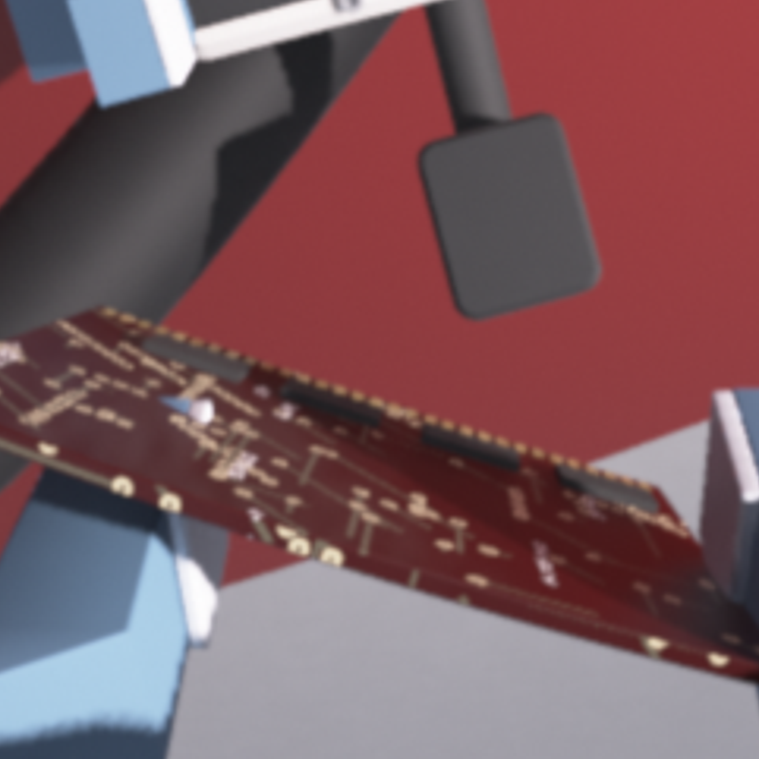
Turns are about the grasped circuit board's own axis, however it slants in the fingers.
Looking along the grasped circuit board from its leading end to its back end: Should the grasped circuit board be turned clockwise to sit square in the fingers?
yes

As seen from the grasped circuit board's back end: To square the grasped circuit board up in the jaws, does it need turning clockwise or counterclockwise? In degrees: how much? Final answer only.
counterclockwise, 19°

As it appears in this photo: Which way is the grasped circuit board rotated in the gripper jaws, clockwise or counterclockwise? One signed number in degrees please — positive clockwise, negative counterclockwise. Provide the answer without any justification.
19
